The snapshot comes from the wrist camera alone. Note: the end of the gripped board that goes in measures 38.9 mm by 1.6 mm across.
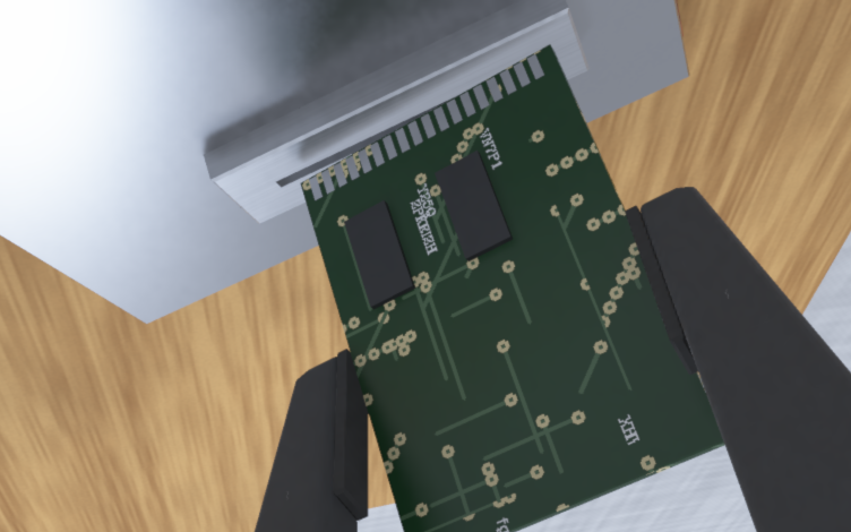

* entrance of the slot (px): (402, 126)
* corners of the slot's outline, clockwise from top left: (275, 181), (531, 60), (534, 67), (280, 187)
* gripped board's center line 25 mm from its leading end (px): (478, 271)

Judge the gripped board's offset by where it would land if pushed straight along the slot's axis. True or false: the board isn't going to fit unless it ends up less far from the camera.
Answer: False

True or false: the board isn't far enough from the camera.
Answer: True
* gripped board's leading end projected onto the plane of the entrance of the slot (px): (417, 104)
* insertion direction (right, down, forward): [-0.28, -0.87, 0.40]
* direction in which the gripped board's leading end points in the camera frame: [-0.26, -0.86, 0.45]

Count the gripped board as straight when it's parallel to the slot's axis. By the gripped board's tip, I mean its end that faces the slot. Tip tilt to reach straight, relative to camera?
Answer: 3° toward the camera.
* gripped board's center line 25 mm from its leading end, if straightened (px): (482, 275)

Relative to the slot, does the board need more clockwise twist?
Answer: Yes.

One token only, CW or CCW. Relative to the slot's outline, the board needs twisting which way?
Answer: CW
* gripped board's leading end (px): (422, 118)

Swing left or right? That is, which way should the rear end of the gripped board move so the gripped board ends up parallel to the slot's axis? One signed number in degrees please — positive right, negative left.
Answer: 1
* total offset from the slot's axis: 5 mm
